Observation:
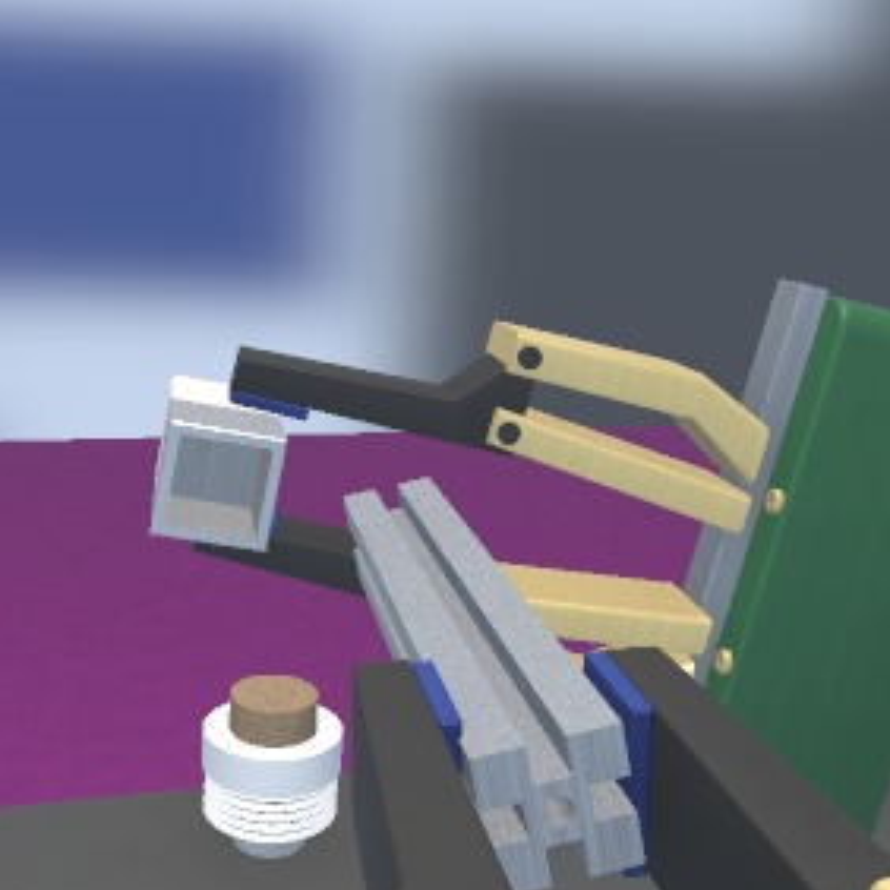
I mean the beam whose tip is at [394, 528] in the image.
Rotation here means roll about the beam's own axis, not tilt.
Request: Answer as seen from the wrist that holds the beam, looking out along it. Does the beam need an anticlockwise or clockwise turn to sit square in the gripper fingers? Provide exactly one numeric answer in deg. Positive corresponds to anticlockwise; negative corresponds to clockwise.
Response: -10.7
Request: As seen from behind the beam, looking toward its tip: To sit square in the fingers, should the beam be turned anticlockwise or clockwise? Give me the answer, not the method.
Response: Clockwise
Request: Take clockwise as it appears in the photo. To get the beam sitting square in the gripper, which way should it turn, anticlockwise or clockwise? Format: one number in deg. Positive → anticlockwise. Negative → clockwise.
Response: -10.7
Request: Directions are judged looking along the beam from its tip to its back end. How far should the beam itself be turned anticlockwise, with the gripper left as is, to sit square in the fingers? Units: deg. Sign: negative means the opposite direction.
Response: +10.7
